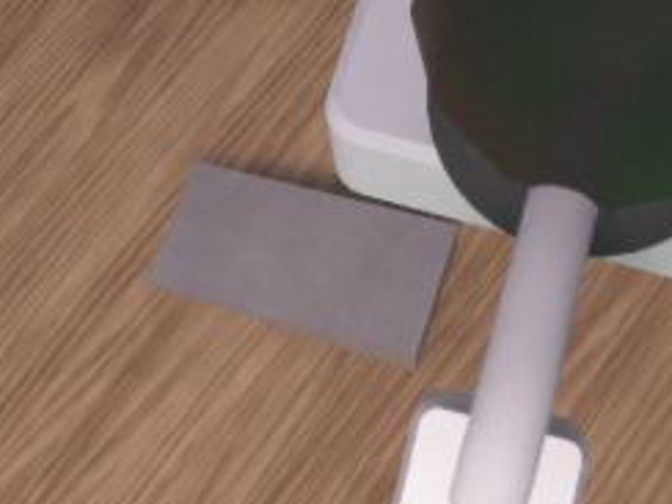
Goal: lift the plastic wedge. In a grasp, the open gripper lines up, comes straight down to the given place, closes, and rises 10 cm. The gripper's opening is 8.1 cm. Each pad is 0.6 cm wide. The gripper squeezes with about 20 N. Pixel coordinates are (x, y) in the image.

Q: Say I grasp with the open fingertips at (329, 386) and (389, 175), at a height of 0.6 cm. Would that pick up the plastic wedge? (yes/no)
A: yes
